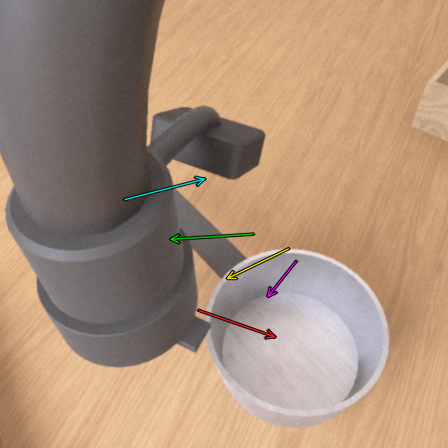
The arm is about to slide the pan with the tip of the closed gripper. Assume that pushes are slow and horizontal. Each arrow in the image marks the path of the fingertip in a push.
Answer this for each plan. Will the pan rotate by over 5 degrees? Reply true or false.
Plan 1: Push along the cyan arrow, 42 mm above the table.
true
